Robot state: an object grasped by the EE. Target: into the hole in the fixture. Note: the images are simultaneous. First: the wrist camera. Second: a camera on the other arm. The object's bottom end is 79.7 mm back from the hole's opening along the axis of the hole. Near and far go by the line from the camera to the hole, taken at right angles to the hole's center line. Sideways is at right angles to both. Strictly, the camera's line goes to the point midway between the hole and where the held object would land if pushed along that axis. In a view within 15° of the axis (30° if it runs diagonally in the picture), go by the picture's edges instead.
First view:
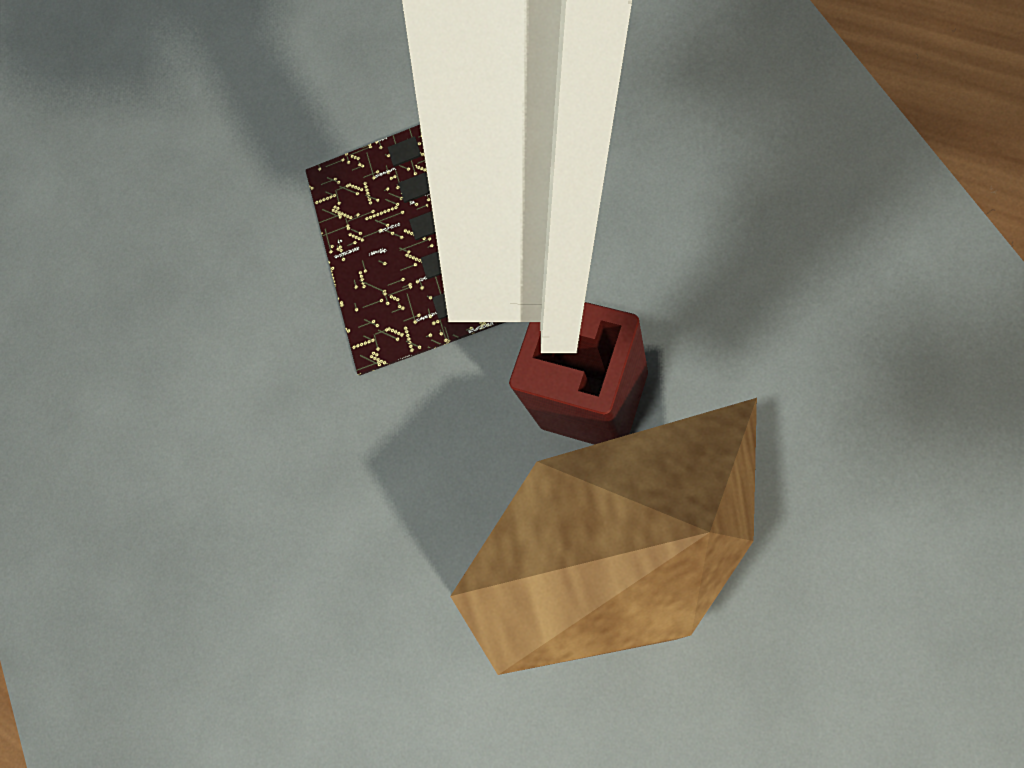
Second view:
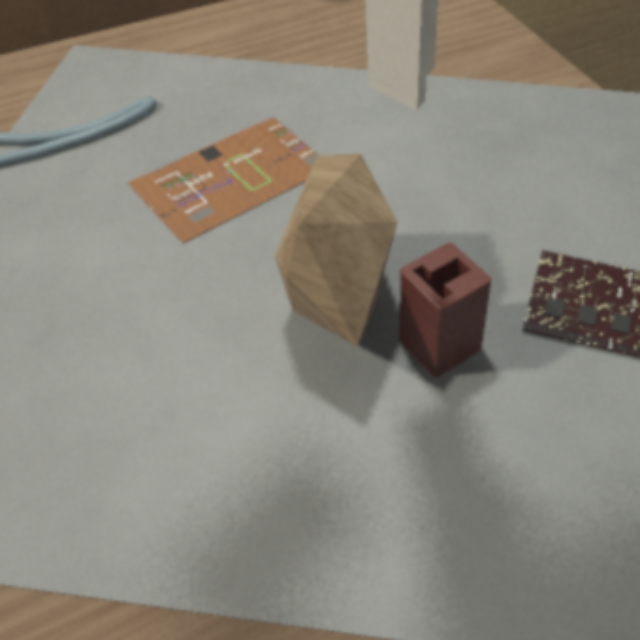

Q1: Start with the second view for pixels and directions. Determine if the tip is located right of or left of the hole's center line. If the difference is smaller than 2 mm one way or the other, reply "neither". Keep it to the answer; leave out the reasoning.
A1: left

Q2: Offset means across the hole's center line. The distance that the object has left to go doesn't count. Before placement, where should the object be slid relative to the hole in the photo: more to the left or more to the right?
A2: It should be slid more to the right.

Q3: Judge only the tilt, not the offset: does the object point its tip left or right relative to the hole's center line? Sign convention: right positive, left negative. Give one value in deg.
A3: 0

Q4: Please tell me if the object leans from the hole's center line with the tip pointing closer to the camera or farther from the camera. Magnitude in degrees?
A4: 13° farther

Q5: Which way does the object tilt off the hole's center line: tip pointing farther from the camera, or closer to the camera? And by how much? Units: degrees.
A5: 13° farther

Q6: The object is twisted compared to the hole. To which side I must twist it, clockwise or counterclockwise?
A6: Clockwise

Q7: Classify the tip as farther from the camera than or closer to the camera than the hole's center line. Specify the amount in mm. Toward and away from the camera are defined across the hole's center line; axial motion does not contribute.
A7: 8.2 mm farther

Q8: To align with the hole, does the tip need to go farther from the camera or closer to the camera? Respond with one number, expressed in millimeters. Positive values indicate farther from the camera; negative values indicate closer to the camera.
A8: -8.2
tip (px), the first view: (512, 296)
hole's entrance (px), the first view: (573, 351)
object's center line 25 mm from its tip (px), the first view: (512, 191)
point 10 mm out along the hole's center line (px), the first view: (567, 337)
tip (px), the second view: (408, 80)
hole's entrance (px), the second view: (445, 273)
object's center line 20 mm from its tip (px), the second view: (409, 33)
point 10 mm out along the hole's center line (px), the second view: (447, 255)
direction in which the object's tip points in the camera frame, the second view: [-0.01, 0.52, 0.86]
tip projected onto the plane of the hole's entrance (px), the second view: (403, 255)
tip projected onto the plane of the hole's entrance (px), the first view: (580, 425)
